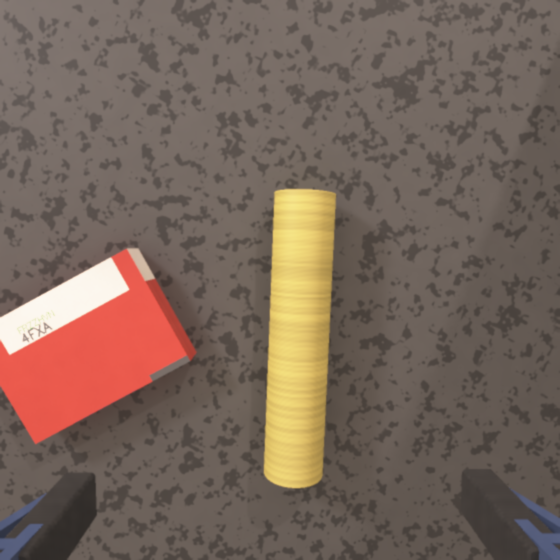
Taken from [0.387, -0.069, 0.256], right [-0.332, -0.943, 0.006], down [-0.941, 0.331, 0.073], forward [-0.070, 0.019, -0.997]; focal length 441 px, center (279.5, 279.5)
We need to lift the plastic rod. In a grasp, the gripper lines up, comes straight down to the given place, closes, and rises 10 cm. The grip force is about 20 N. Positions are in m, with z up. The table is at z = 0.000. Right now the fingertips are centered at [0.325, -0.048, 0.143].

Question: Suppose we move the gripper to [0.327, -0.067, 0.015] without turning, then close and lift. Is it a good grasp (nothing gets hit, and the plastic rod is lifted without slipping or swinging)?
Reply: Yes

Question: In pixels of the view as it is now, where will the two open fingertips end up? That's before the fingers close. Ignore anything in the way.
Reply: [222, 351] and [397, 350]
